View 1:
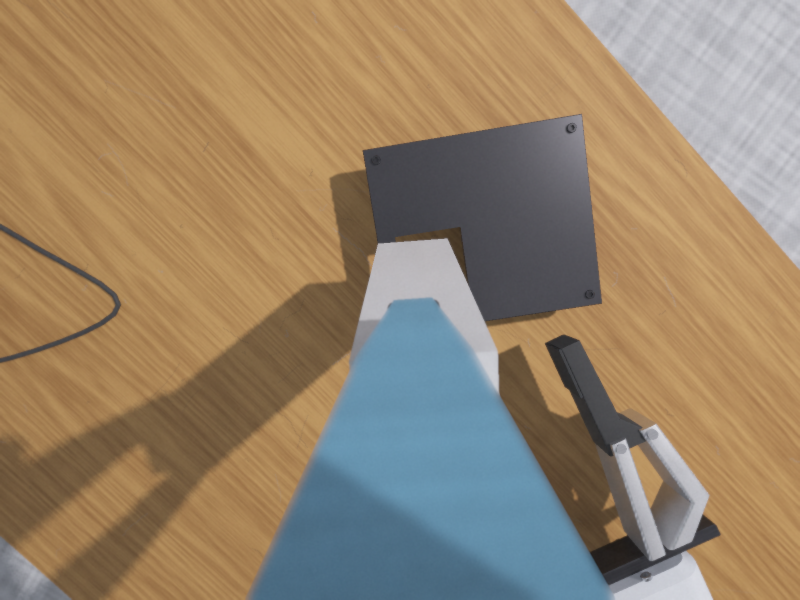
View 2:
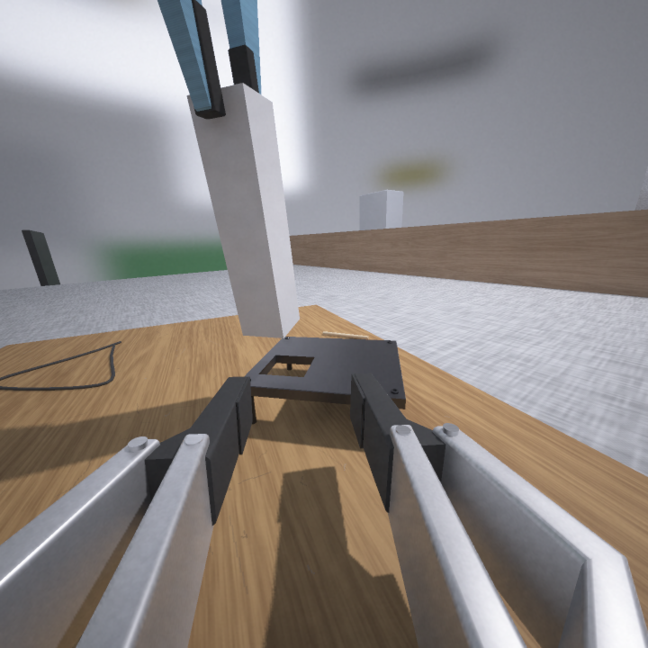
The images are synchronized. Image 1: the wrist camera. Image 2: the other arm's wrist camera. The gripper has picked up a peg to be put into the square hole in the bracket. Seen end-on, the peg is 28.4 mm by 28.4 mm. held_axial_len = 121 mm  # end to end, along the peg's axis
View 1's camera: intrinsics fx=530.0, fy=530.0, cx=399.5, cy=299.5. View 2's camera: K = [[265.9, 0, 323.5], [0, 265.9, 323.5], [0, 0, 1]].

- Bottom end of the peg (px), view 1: (415, 274)
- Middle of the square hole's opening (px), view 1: (432, 264)
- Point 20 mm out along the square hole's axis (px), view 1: (434, 268)
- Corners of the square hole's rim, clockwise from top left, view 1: (394, 237), (460, 226), (469, 292), (405, 302)
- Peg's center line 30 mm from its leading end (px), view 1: (416, 294)
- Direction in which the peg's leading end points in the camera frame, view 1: [0.01, -0.29, 0.96]
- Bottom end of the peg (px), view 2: (272, 326)
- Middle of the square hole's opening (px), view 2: (288, 365)
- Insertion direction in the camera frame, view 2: [0.03, 0.95, 0.30]
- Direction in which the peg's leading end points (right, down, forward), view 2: [0.07, 0.90, 0.43]
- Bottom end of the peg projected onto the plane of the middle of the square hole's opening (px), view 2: (276, 364)
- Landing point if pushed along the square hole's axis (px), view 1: (414, 269)
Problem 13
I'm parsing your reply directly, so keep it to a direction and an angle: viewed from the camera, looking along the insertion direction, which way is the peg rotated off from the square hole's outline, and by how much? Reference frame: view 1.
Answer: clockwise 4.7°
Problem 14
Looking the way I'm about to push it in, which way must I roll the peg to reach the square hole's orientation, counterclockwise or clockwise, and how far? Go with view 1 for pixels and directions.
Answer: Counterclockwise, 4.7°.
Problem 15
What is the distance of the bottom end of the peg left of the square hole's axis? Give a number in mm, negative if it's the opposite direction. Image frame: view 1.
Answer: 8.5
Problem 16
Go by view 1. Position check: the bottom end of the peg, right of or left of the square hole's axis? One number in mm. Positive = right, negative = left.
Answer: -8.5
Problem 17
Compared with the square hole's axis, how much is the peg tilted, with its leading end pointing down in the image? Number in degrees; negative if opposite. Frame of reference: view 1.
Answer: -8.7
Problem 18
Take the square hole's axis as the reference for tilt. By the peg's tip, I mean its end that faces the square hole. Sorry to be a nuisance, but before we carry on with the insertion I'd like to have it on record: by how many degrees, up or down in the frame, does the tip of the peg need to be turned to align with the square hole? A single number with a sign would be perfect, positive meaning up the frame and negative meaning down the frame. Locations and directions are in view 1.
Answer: -8.7°
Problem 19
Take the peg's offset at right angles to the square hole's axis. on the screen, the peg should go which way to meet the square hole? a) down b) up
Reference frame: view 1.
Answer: b
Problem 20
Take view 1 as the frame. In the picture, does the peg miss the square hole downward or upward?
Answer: It misses downward in the picture.
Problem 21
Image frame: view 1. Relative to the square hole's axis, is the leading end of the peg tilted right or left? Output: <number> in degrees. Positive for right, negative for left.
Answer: -0.6
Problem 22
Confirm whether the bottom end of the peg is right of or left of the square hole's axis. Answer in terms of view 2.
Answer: Left
